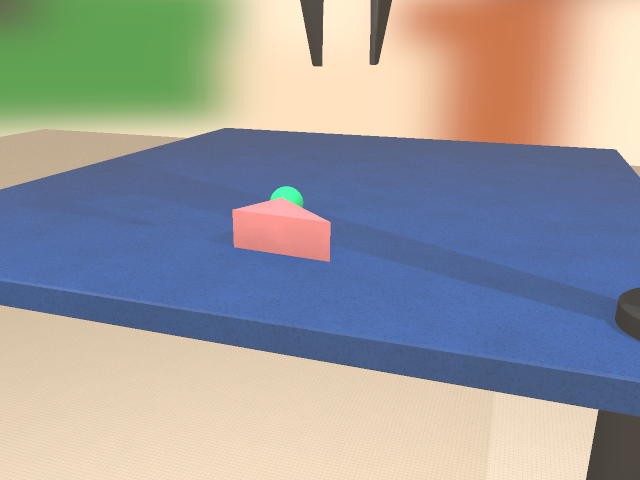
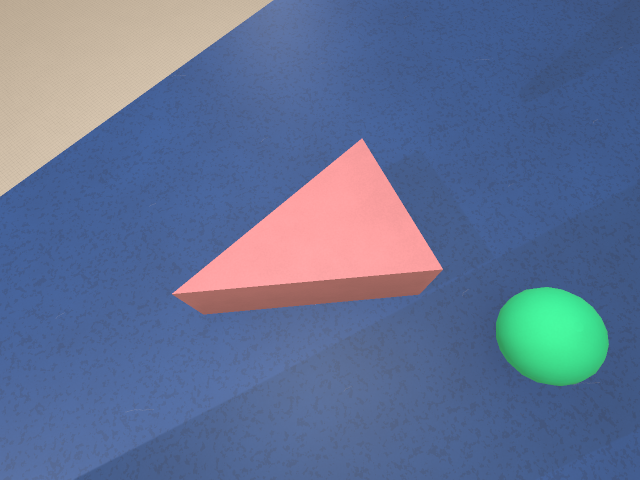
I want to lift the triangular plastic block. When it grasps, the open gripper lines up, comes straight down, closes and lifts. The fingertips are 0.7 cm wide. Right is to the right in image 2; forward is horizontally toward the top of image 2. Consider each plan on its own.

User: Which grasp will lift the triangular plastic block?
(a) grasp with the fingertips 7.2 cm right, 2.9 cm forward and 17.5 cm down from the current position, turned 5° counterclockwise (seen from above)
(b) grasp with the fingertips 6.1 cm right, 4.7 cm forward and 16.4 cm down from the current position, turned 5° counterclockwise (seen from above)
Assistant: (b)

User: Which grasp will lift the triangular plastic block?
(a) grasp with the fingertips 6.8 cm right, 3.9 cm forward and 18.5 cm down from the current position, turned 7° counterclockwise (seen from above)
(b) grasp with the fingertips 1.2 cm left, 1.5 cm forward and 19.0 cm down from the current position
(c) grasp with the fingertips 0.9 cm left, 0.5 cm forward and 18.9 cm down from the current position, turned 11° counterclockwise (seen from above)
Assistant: (a)

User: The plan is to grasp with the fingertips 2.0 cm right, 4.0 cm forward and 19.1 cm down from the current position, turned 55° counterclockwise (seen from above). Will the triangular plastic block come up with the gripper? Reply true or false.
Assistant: false

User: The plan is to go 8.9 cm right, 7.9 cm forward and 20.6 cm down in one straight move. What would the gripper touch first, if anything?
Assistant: The triangular plastic block
